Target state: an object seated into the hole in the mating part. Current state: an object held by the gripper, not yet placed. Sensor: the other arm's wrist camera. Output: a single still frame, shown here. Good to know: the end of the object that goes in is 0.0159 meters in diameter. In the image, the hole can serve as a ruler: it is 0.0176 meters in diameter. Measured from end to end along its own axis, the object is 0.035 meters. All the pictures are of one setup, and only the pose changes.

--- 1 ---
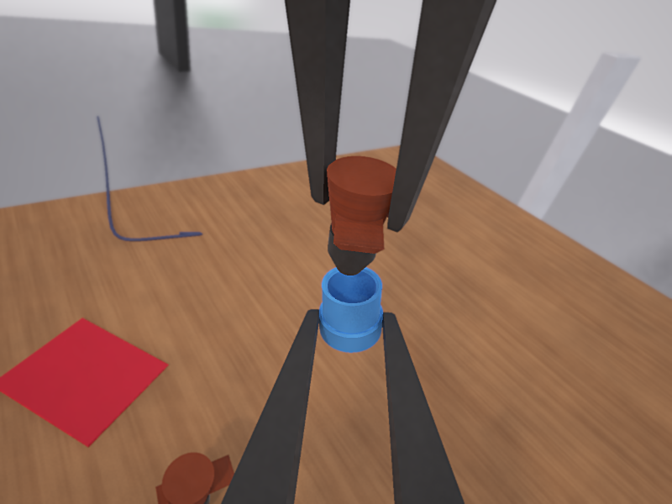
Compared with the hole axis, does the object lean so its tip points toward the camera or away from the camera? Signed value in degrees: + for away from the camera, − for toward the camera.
3
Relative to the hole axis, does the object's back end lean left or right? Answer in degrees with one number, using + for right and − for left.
6
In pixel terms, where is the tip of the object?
[348, 266]
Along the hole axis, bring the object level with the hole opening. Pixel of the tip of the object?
[348, 287]

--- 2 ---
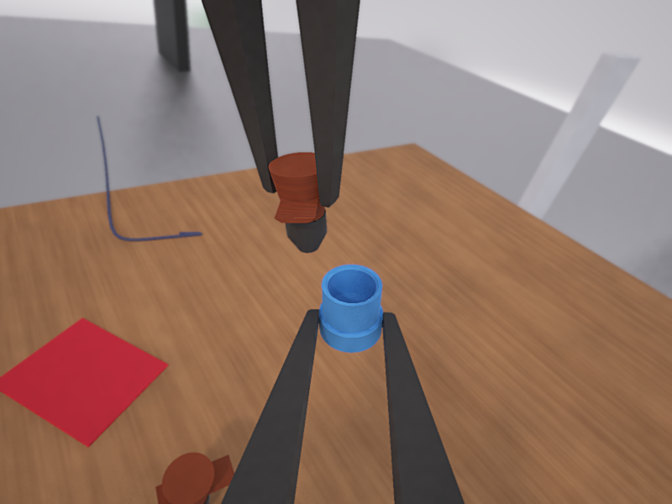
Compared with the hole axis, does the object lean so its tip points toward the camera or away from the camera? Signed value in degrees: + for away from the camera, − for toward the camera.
-1
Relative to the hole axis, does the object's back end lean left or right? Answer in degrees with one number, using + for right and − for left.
-3
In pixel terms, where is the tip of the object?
[308, 246]
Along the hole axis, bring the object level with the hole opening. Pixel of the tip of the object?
[308, 247]

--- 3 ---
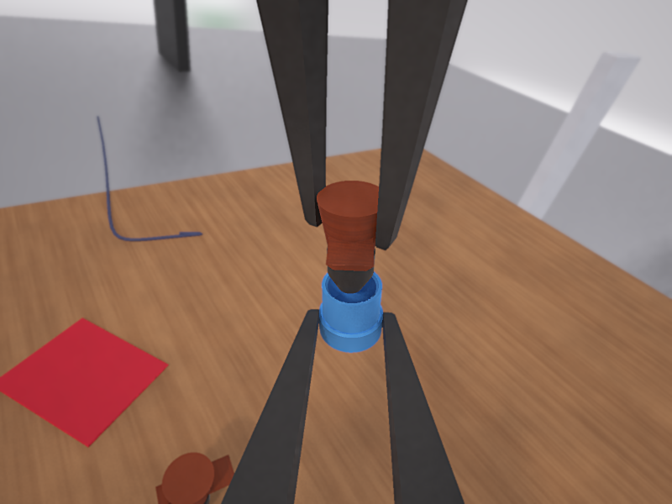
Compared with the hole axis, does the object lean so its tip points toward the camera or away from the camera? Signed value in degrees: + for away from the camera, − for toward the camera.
0
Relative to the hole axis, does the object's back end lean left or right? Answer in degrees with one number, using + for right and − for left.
0
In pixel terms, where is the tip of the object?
[350, 285]
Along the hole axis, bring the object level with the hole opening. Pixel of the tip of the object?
[349, 287]

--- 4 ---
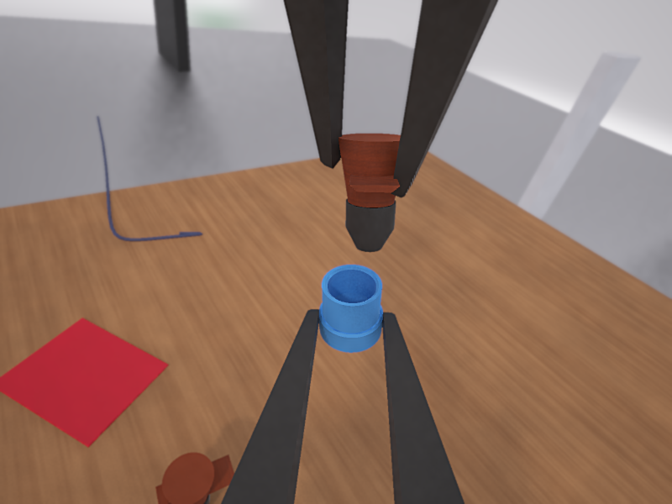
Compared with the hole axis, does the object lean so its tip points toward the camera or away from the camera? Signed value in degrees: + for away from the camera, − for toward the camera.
-15
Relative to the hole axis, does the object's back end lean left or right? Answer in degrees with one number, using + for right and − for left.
-1
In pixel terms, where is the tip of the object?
[368, 247]
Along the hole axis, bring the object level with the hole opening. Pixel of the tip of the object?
[366, 282]

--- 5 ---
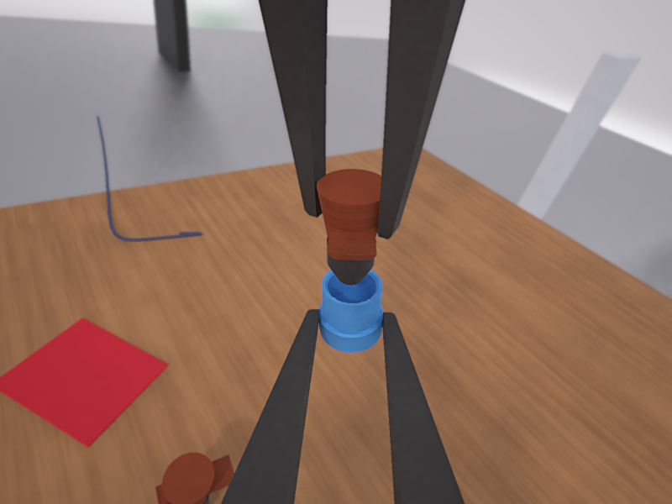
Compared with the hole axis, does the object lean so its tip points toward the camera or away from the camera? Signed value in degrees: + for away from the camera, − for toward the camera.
1
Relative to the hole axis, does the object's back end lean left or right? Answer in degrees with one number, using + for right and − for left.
0
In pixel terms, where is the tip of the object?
[350, 276]
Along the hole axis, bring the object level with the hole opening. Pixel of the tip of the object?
[349, 286]

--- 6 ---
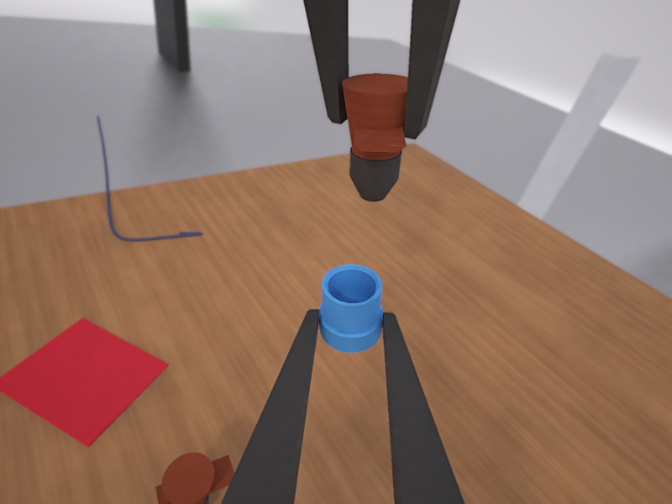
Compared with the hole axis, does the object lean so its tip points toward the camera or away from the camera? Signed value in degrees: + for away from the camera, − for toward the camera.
0
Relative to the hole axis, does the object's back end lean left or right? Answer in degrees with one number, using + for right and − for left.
0
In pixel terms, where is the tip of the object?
[372, 195]
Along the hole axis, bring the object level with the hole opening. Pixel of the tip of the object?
[368, 262]
